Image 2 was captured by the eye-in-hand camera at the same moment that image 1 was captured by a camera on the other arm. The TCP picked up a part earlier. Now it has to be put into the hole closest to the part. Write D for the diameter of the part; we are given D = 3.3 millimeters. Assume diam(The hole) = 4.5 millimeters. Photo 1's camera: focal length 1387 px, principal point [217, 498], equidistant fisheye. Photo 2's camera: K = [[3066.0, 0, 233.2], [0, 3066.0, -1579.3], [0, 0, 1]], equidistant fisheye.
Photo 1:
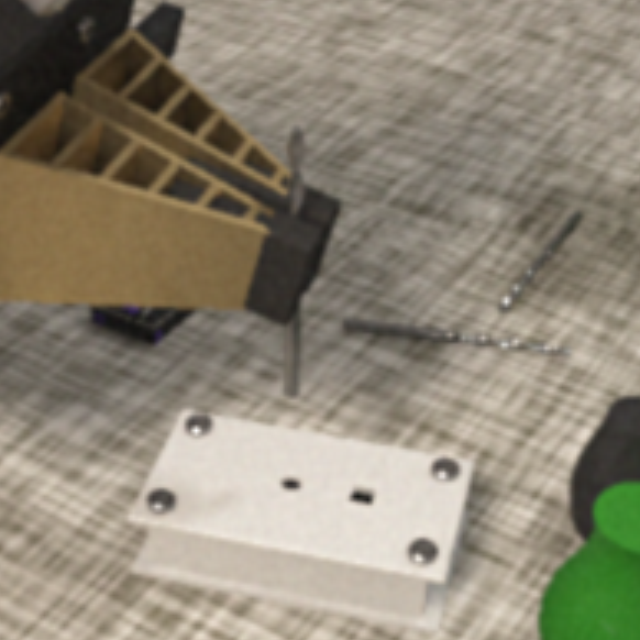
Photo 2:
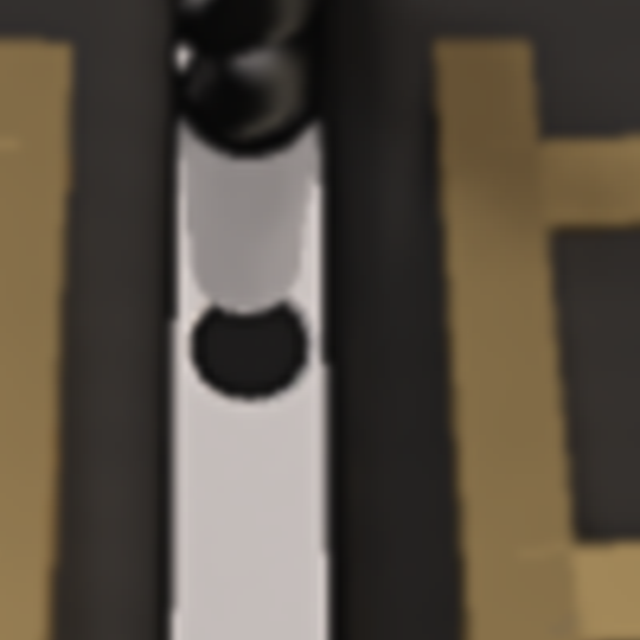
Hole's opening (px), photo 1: [291, 482]
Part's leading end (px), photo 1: [292, 394]
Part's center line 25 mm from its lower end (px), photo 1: [293, 289]
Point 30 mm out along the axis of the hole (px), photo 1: [293, 366]
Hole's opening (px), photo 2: [248, 344]
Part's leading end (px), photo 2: [245, 263]
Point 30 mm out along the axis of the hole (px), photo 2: [253, 216]
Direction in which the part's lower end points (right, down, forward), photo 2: [0.00, 0.69, 0.73]
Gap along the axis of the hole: 22.8 mm
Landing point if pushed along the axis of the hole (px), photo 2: [243, 351]
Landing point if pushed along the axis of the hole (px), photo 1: [290, 481]
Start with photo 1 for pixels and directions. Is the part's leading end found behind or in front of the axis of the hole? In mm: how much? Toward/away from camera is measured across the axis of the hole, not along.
Behind, 0.3 mm
